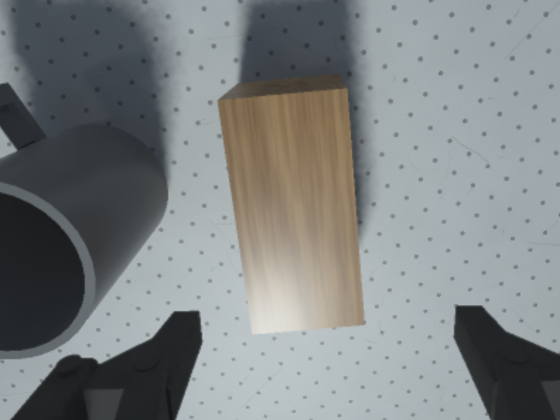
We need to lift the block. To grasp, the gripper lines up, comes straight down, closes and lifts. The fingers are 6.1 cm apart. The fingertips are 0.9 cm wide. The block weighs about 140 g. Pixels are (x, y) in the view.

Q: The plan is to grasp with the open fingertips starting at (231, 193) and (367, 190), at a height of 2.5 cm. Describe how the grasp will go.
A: It's held firmly, and lifts cleanly.
